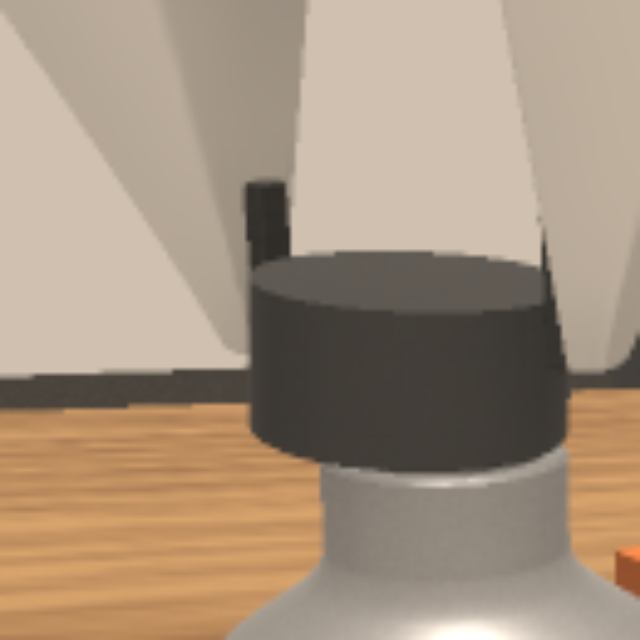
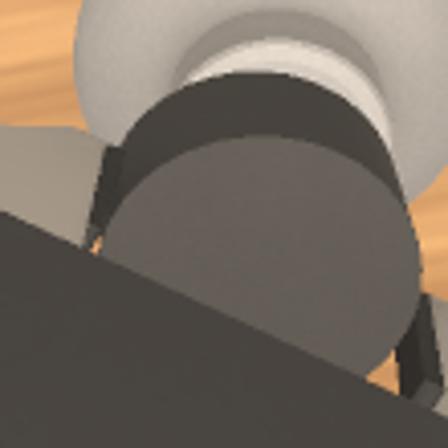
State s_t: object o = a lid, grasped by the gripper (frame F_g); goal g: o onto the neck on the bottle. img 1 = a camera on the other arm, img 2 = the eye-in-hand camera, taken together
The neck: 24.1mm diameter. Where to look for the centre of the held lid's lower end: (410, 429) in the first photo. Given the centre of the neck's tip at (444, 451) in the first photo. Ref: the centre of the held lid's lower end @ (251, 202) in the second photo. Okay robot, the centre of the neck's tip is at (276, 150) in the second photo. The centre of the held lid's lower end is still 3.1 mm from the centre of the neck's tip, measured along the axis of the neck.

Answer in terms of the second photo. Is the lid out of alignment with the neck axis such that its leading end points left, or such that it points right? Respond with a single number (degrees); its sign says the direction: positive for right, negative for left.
-3
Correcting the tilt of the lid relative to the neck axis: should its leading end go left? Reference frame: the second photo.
no
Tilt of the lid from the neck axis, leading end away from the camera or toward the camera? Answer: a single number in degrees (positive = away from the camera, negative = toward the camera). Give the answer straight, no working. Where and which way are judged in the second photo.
-2
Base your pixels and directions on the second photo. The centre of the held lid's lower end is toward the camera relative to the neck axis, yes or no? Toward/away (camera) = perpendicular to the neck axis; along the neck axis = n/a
no
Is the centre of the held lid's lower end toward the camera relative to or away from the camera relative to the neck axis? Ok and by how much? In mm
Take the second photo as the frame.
away, 4 mm
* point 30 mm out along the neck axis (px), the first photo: (434, 134)
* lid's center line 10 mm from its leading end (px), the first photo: (411, 324)
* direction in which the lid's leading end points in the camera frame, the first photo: [-0.05, 0.94, 0.34]
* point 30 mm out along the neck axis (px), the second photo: (280, 312)
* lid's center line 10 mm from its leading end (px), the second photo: (256, 256)
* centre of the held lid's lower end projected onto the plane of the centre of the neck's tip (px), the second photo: (251, 188)
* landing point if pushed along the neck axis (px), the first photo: (411, 461)
